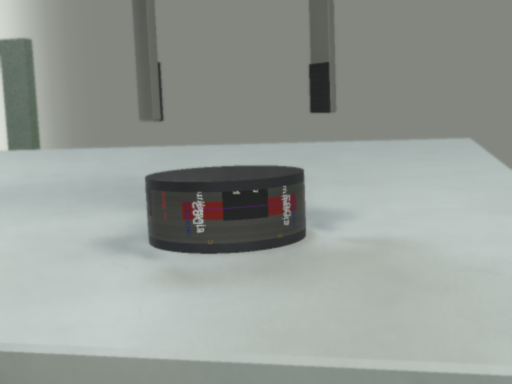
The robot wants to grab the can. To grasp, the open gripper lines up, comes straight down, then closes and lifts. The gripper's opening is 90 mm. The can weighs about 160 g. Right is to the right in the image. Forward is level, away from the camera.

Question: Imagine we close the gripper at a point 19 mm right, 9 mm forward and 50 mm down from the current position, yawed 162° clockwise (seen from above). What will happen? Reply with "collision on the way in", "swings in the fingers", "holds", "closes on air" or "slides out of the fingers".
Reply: slides out of the fingers
